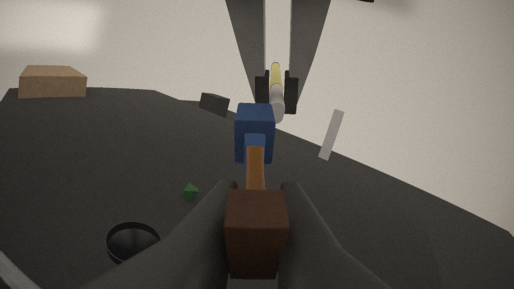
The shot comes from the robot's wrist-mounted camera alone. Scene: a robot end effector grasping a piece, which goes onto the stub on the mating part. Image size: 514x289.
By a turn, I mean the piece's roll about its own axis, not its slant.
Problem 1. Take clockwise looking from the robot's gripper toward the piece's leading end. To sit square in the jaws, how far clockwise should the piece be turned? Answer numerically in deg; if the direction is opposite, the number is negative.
-4
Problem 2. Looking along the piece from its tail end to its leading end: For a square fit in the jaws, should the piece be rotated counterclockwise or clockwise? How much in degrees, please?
4° counterclockwise
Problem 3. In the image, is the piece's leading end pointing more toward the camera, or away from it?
away
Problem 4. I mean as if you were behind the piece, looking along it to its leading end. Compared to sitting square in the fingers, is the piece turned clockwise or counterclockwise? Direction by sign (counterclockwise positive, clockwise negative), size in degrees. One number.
-4
